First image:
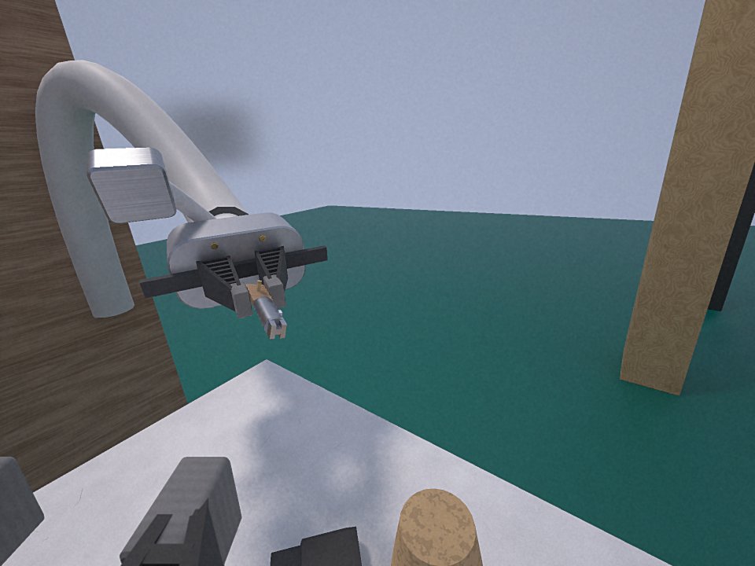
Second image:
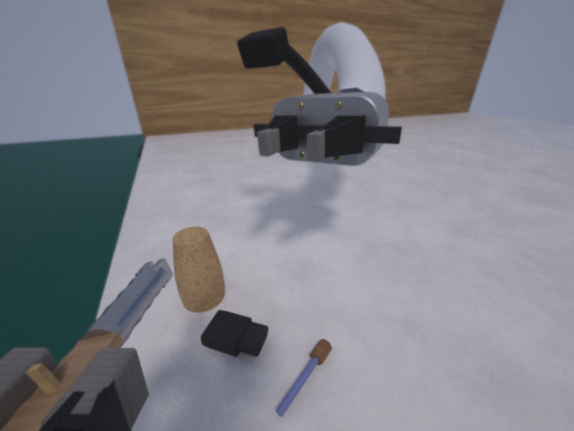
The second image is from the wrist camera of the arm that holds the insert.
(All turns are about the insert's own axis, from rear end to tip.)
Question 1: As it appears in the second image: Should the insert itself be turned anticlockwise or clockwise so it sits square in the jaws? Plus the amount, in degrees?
clockwise, 15 deg

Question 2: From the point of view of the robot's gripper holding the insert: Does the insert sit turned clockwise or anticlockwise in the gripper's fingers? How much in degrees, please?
anticlockwise, 15 deg
